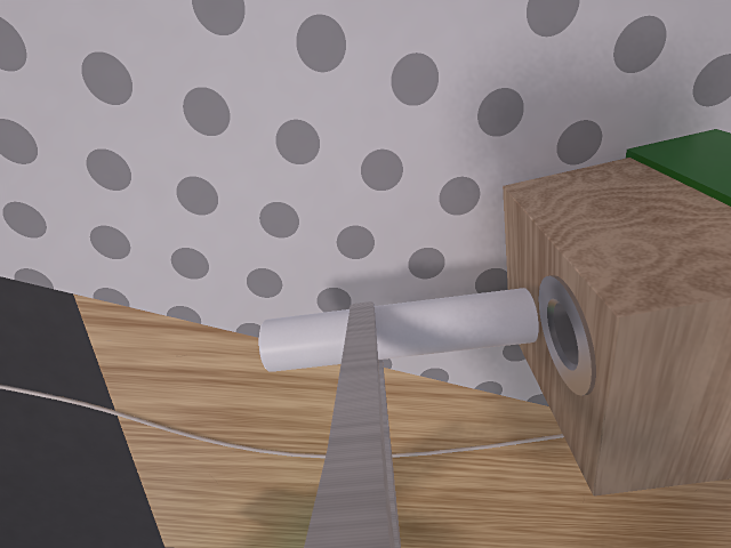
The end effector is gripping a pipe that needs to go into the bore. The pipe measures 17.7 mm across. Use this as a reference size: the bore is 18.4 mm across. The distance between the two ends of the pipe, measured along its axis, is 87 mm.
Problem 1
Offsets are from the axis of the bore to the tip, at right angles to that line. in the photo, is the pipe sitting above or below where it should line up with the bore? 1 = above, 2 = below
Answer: 1
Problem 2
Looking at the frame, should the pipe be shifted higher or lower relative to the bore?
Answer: Lower
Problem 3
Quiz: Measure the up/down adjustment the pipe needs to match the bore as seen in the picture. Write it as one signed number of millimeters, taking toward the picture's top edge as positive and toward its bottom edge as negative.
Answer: -7.5 mm
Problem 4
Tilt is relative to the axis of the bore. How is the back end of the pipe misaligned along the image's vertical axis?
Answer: Tilted up
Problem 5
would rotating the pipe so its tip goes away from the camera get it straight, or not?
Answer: no
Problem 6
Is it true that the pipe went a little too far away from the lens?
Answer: Yes
